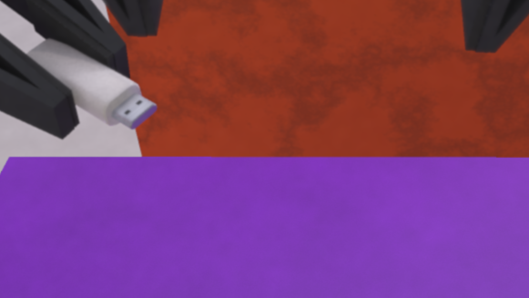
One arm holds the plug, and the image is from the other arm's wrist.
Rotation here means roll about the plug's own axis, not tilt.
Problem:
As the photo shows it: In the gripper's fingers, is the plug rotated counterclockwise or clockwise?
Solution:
clockwise
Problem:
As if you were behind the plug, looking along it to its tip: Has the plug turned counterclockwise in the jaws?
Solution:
yes
